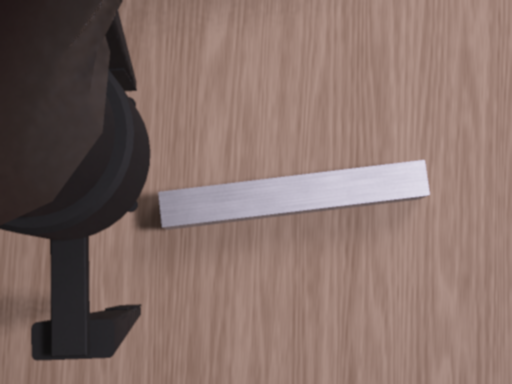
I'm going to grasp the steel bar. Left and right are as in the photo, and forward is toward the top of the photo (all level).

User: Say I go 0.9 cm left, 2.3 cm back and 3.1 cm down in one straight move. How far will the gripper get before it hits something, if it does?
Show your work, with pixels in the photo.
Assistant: Path of the gripper's tip: (128, 196) to (120, 245)
Height above the table: 6.1 cm to 3.0 cm
Nothing is in the way.
Answer: All the way
